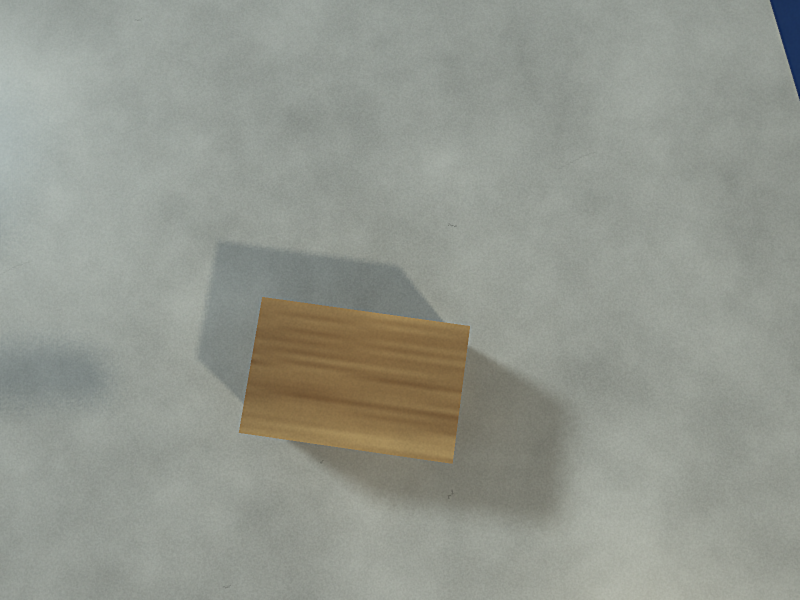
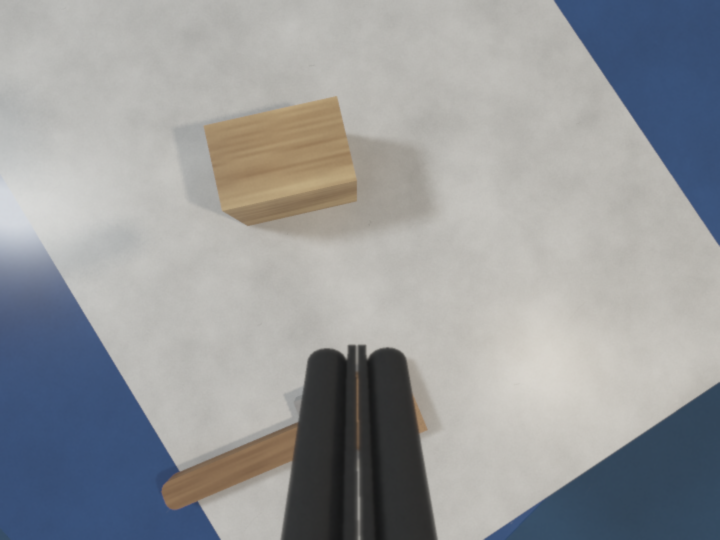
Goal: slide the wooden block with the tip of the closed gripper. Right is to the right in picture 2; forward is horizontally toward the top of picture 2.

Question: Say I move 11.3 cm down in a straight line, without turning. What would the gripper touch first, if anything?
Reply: Nothing
